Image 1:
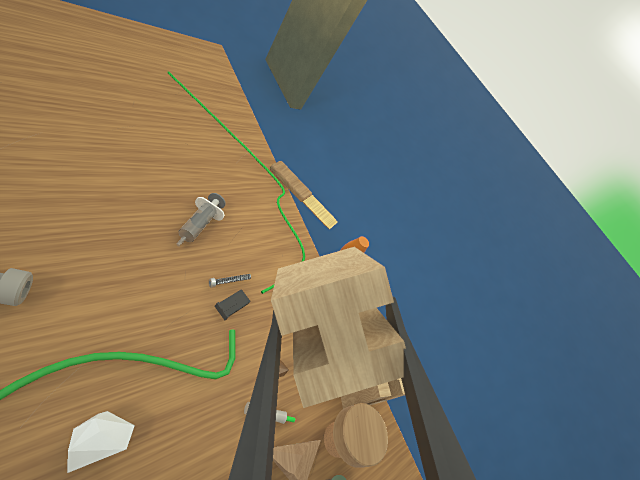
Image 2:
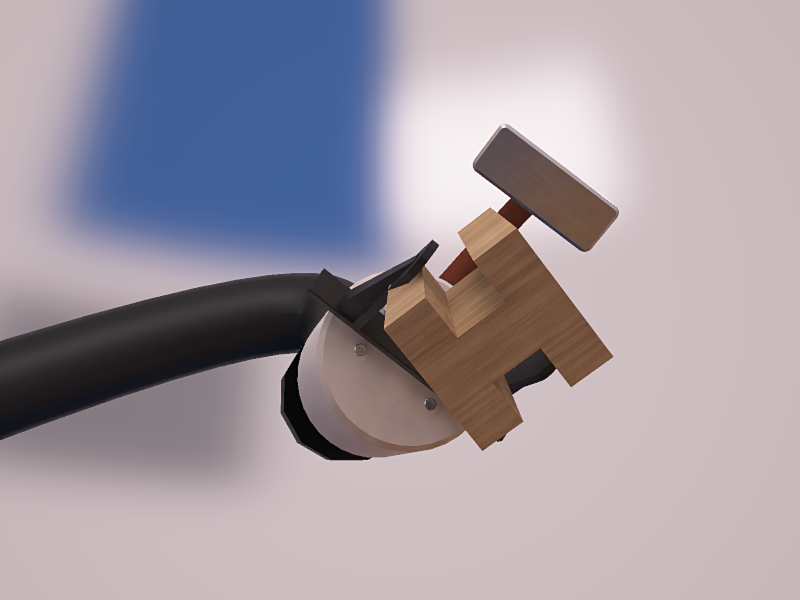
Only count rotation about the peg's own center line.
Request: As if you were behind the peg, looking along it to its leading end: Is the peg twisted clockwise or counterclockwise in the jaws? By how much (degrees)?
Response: counterclockwise, 14 degrees
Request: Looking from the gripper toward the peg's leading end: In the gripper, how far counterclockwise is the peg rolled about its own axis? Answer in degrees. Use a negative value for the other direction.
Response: 14
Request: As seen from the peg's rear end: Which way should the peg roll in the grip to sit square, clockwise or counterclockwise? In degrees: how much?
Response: clockwise, 14 degrees
